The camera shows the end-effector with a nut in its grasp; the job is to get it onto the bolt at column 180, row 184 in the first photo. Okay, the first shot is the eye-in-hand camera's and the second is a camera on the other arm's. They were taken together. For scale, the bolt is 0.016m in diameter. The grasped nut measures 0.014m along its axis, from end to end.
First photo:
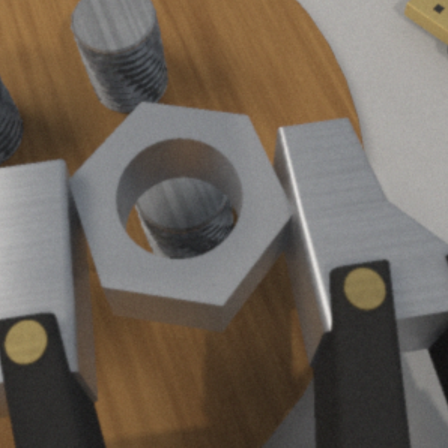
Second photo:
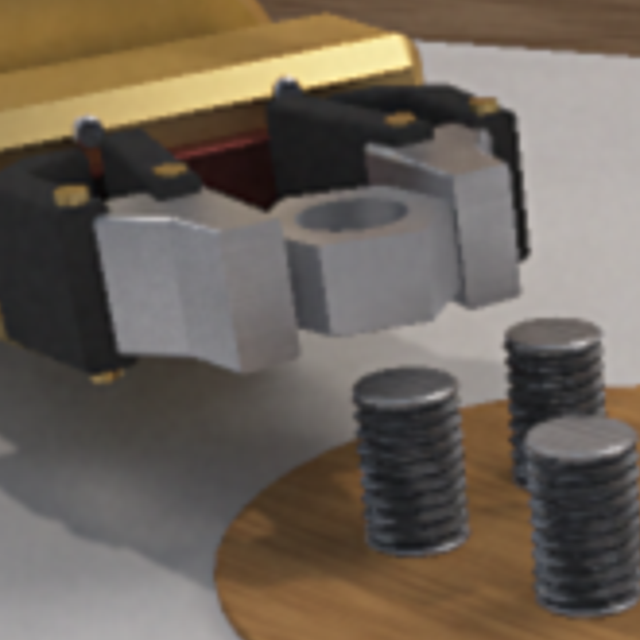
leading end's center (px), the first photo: (182, 231)
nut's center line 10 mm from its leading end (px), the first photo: (180, 206)
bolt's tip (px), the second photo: (405, 382)
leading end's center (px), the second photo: (364, 304)
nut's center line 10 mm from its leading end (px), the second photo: (355, 238)
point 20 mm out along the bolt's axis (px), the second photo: (393, 249)
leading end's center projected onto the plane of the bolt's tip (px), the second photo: (369, 363)
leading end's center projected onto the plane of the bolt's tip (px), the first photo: (188, 251)
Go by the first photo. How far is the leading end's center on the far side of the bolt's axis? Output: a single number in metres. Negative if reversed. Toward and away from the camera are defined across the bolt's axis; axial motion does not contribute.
-0.0108
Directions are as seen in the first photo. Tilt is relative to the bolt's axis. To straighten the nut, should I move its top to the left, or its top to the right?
Top to the left
